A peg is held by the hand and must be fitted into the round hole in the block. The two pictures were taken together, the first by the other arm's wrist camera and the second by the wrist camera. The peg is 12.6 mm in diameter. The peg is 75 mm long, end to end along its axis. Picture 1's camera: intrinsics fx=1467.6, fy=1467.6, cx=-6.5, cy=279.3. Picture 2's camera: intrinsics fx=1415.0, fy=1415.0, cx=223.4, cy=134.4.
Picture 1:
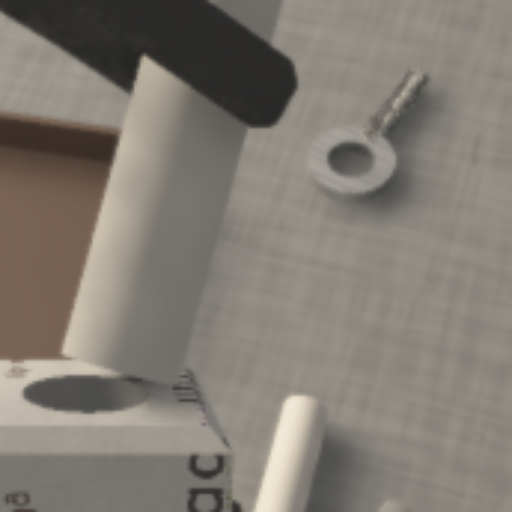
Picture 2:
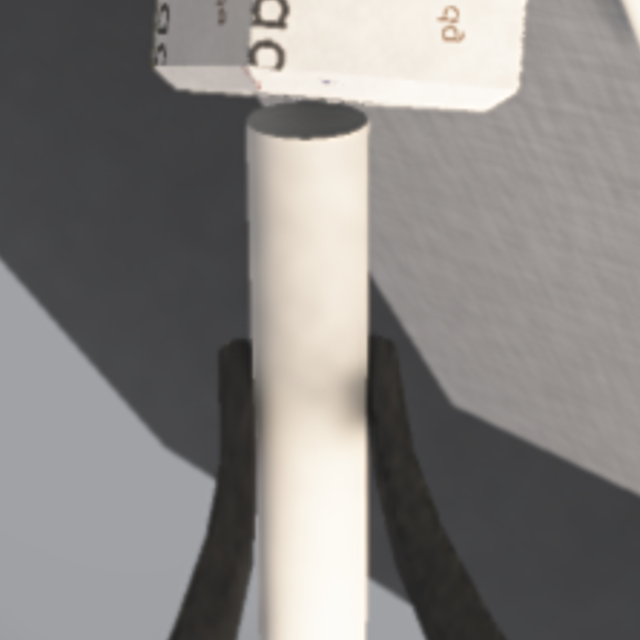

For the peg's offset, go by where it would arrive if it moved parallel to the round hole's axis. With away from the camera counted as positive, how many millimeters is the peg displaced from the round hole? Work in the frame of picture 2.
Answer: 4 mm
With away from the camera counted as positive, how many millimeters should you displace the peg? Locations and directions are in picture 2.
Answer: -4 mm
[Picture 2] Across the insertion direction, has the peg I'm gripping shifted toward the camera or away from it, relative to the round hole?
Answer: It has shifted away from the camera.
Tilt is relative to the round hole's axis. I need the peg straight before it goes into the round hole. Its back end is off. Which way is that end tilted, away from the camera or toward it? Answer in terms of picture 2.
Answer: Away from the camera.
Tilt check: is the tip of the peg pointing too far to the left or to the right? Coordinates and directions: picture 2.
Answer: left
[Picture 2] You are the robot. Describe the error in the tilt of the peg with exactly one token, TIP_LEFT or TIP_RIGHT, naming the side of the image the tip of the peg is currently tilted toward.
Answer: TIP_LEFT
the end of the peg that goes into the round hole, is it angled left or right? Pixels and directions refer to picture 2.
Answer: left
